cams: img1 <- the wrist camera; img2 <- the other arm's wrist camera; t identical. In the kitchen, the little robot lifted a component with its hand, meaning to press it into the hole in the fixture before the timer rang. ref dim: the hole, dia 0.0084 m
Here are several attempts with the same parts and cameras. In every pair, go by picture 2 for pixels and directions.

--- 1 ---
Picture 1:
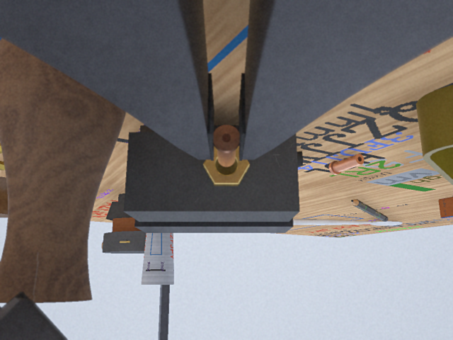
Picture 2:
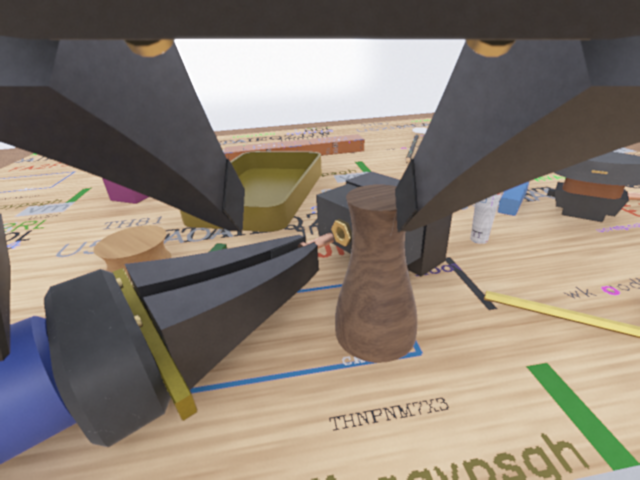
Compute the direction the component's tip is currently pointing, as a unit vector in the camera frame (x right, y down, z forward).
[0.78, -0.35, 0.52]

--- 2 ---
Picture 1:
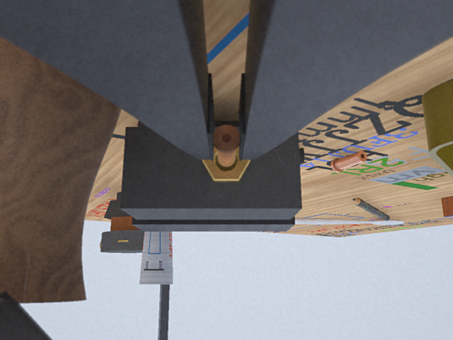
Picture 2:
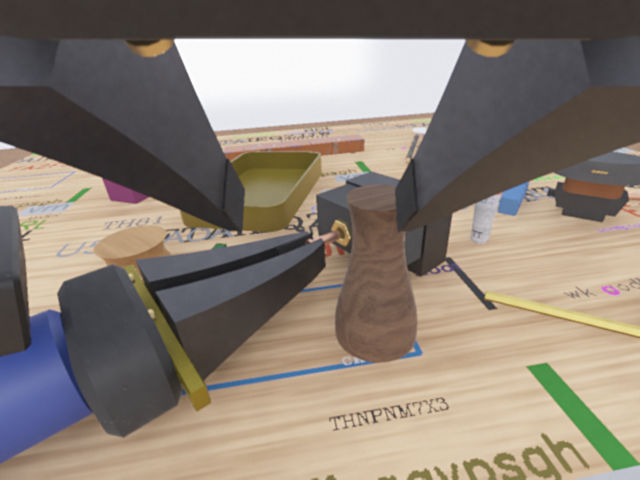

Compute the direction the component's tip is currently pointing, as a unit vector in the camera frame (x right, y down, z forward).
[0.78, -0.35, 0.52]

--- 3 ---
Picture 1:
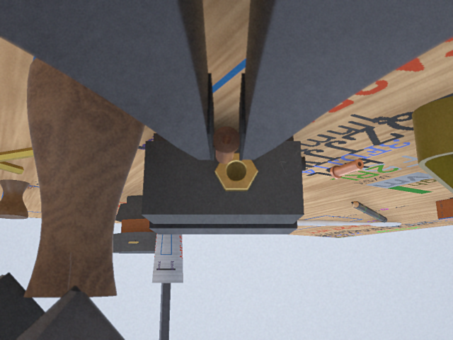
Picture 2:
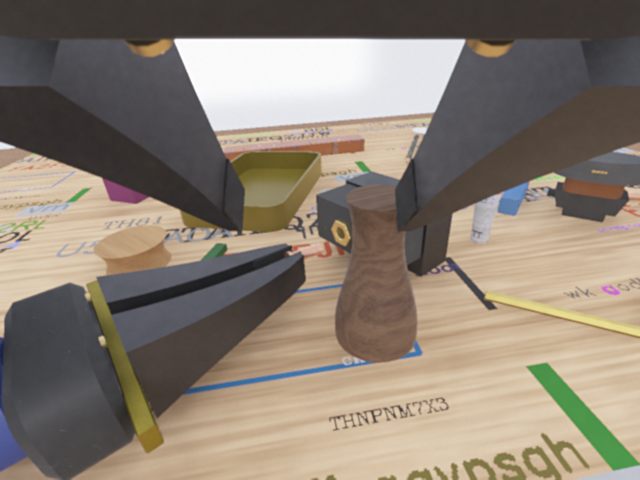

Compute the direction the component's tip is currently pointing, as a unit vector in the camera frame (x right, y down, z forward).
[0.80, -0.27, 0.54]

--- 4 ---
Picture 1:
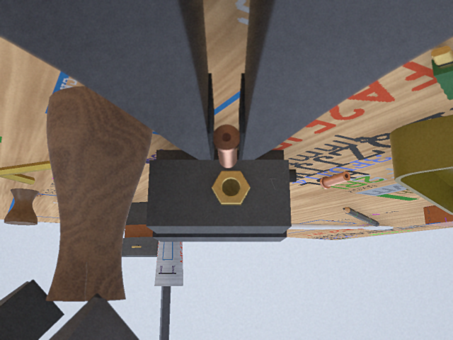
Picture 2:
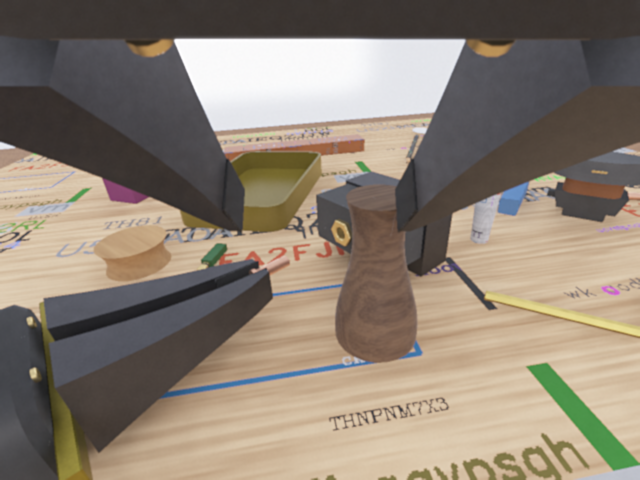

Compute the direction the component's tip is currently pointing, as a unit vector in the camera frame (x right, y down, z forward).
[0.76, -0.38, 0.53]

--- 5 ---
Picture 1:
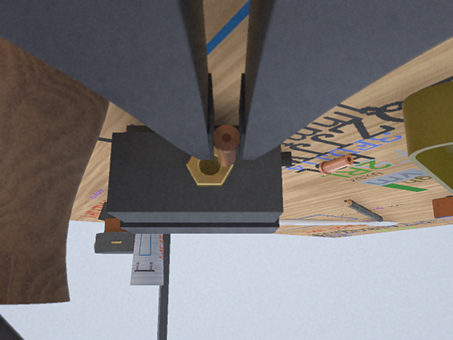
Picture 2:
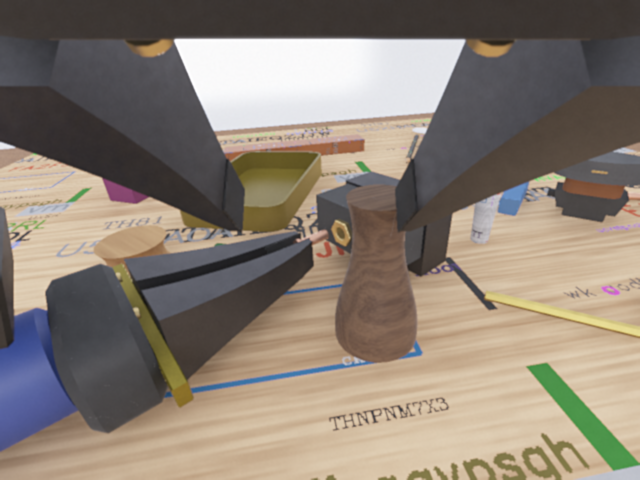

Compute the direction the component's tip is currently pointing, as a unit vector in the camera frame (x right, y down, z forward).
[0.78, -0.35, 0.52]
